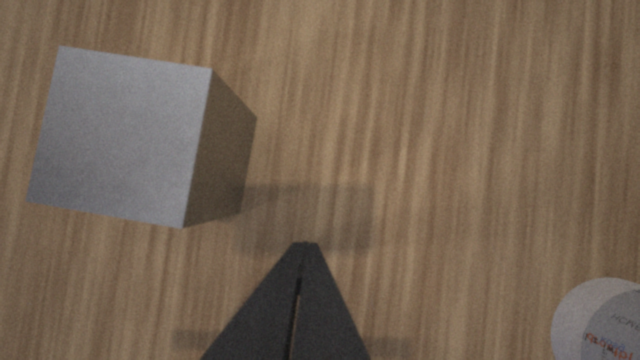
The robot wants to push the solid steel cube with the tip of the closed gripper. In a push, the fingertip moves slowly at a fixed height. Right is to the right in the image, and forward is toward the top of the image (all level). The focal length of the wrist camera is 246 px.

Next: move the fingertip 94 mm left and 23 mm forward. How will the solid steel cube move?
It slides along with almost no turn.
